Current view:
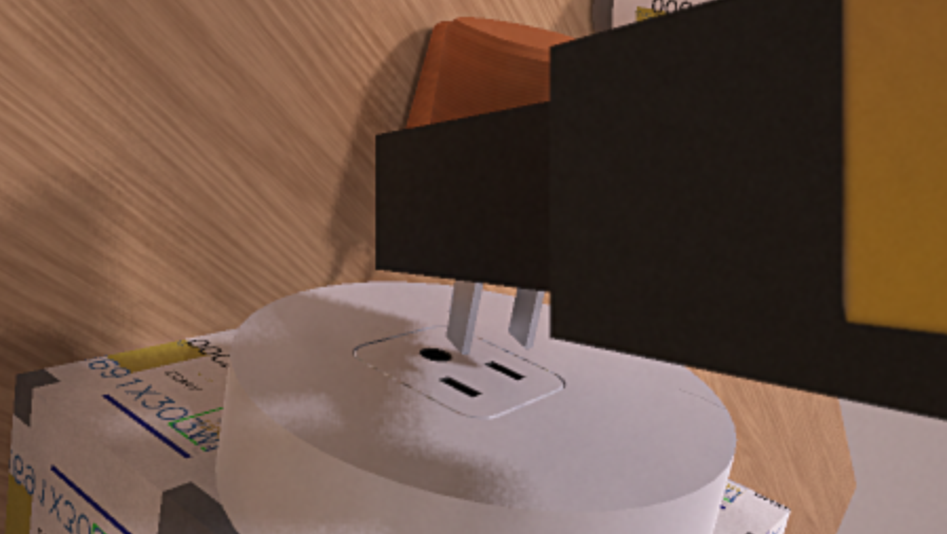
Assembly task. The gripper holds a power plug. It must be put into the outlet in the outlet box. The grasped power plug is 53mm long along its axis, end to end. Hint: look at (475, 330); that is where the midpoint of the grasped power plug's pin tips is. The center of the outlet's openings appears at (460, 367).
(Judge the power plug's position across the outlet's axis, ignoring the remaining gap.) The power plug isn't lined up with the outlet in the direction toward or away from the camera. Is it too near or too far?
Too far
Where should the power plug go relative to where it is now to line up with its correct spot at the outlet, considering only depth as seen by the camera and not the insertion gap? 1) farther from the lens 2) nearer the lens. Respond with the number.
2
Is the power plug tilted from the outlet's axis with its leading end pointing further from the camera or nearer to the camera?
further
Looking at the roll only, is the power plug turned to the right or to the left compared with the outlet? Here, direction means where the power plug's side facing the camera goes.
left
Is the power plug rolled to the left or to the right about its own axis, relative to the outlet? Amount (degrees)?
22° left
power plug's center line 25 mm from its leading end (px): (501, 199)
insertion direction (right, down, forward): [-0.19, 0.96, 0.23]
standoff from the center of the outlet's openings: 5.4 mm
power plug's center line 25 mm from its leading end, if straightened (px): (501, 196)
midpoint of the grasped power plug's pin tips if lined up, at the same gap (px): (466, 338)
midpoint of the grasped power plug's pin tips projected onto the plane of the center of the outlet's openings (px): (470, 358)
